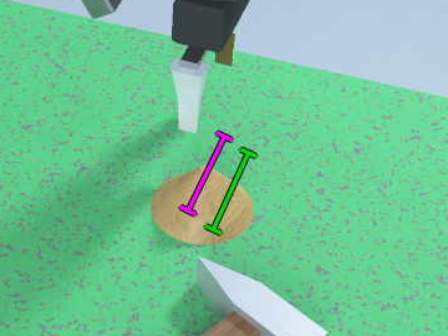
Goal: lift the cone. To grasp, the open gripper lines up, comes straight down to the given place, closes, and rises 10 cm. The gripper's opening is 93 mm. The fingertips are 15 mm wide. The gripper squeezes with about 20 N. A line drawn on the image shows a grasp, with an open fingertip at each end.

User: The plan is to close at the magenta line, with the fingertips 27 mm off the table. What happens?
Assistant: It slips out of the fingers as they lift.
